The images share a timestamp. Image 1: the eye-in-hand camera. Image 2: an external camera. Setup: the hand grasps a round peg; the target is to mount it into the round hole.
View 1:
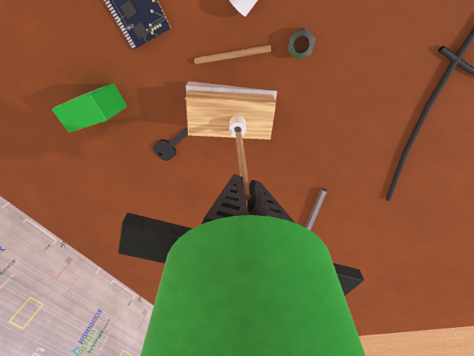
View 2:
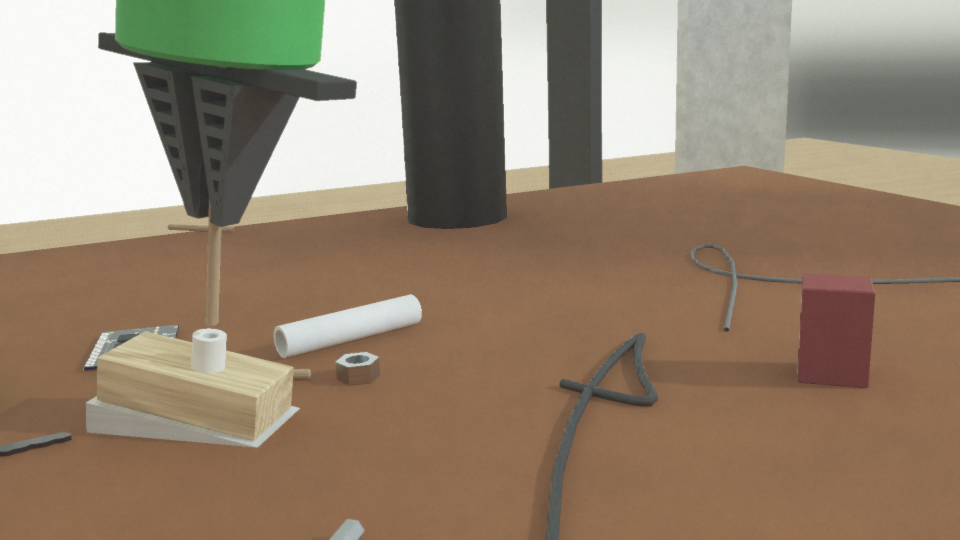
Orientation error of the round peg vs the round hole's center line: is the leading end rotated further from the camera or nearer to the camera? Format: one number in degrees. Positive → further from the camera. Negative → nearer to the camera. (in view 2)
12

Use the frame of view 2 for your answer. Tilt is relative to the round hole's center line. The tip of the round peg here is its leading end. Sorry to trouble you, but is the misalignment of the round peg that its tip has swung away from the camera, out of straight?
Yes

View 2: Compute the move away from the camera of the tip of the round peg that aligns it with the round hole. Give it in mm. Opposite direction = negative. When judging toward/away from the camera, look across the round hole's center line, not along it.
0.7

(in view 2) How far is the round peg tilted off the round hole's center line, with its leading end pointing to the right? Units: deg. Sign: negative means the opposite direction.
1
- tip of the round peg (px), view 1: [238, 134]
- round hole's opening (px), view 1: [237, 130]
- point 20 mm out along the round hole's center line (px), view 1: [237, 144]
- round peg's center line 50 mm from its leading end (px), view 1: [245, 188]
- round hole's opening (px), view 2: [209, 334]
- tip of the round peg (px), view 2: [211, 323]
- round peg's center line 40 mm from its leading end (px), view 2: [214, 228]
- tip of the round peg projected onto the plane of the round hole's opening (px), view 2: [211, 335]
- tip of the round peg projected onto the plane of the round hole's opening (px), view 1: [238, 130]
